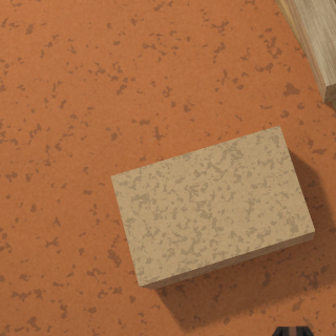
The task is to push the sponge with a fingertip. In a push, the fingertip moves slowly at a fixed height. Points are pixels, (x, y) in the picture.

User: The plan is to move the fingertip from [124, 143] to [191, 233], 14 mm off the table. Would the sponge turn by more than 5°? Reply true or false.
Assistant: true

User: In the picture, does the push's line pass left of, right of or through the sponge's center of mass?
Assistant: Left of it

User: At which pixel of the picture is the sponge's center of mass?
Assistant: [215, 208]

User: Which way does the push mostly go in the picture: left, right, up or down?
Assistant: down
